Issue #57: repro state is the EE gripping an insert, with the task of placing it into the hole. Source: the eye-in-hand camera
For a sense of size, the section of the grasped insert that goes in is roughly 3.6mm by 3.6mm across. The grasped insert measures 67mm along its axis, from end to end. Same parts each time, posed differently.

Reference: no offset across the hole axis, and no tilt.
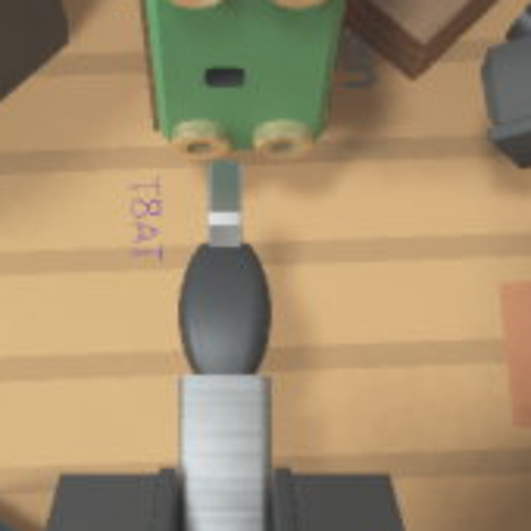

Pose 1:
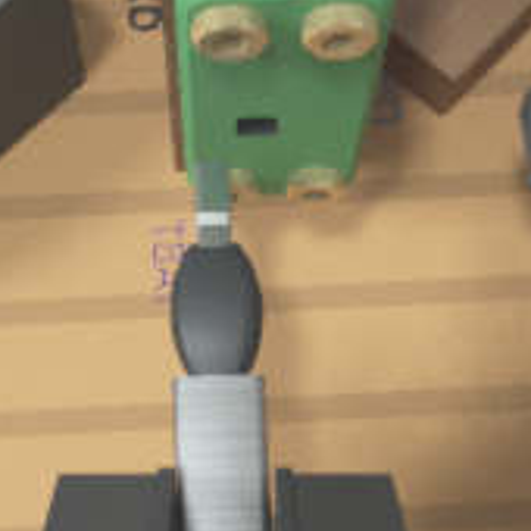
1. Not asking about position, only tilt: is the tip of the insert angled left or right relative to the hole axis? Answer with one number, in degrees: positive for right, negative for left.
-1
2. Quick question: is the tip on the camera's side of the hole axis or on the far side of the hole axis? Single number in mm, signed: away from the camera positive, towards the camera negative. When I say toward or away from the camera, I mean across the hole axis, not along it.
+3.5
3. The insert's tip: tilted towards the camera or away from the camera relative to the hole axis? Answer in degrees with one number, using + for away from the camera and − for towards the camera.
0
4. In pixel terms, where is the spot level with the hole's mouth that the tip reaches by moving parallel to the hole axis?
(211,142)
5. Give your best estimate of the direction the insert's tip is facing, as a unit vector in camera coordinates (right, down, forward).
[-0.03, -0.95, 0.31]
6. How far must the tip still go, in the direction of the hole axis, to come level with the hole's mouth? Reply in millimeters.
3.0 mm

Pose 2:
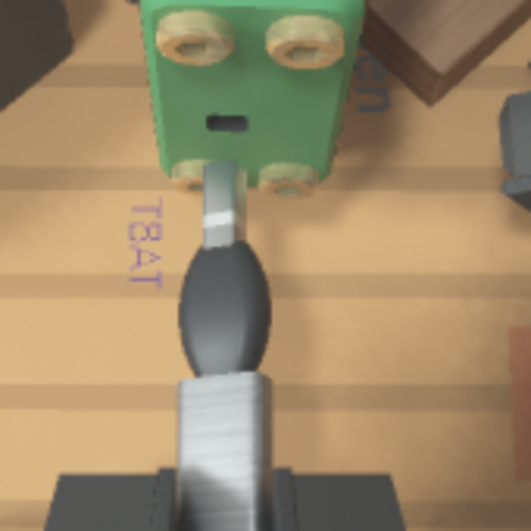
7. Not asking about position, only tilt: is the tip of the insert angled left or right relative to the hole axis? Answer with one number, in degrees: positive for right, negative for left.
-2
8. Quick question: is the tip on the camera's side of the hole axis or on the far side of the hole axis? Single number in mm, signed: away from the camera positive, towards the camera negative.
+4.8
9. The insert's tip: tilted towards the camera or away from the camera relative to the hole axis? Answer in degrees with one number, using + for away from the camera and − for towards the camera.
+3
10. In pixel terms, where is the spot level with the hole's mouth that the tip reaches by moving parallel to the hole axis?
(226,141)
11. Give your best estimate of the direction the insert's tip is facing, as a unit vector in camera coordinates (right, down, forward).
[0.00, -0.95, 0.31]
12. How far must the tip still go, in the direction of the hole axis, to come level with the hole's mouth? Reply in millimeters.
3.0 mm

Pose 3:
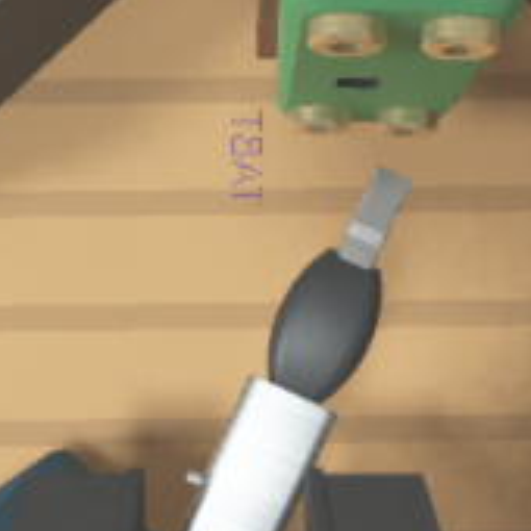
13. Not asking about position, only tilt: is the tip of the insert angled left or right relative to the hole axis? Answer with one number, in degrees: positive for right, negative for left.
+23
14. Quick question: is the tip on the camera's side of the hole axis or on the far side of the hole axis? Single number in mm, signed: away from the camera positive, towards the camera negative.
-4.1
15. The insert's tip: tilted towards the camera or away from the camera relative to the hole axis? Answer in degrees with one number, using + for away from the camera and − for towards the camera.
-1
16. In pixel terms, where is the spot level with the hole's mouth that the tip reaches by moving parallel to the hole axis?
(395,73)
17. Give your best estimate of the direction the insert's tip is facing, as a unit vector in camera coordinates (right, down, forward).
[0.42, -0.91, 0.00]
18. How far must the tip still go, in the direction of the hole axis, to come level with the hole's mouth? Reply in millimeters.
10.0 mm

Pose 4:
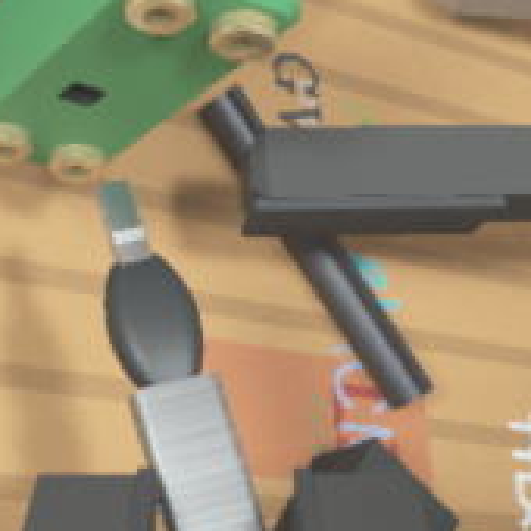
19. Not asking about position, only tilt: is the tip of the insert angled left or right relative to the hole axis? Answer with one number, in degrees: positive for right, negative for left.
-16
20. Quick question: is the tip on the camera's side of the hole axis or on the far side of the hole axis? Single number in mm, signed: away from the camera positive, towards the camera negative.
+0.4
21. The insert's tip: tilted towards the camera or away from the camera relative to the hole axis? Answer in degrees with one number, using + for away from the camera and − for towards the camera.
+4
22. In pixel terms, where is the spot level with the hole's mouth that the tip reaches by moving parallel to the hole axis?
(113,97)
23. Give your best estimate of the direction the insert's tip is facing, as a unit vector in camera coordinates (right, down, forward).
[-0.29, -0.89, 0.35]
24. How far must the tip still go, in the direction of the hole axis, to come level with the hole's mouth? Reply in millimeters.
11.0 mm

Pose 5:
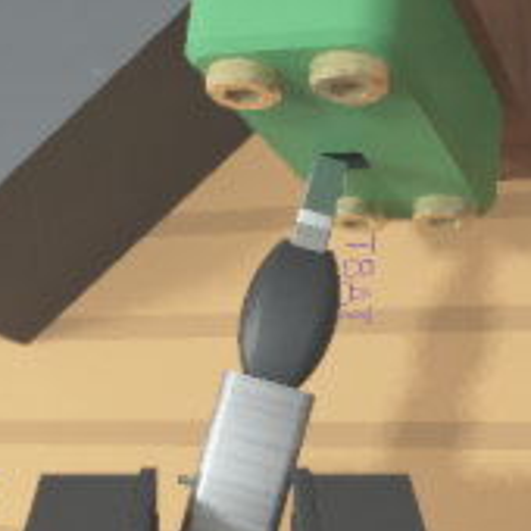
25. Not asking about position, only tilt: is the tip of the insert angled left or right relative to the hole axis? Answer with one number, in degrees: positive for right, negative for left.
+9
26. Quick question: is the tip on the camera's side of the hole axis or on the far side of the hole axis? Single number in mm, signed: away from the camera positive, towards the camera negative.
-0.4
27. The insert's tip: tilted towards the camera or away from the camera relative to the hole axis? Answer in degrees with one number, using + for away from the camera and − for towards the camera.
-5
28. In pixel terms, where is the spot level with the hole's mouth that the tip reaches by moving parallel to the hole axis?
(332,157)
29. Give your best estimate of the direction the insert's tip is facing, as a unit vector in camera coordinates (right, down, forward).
[0.27, -0.95, 0.15]
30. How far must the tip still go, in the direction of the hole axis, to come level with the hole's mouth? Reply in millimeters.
0.6 mm

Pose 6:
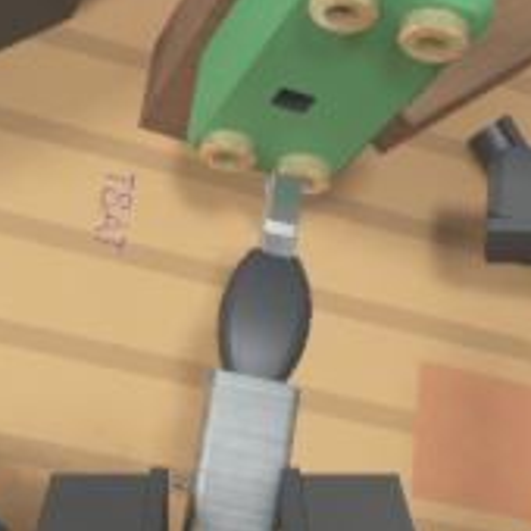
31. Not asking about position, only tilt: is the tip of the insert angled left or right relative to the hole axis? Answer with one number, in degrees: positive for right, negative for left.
0
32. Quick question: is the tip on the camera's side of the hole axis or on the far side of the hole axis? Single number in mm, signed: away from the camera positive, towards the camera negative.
-1.9
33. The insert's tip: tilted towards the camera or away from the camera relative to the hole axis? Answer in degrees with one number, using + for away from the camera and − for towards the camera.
0
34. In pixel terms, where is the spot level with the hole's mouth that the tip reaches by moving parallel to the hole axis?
(299,93)
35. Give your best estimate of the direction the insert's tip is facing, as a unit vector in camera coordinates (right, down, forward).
[0.16, -0.92, 0.37]
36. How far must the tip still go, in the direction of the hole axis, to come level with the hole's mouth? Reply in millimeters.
11.0 mm
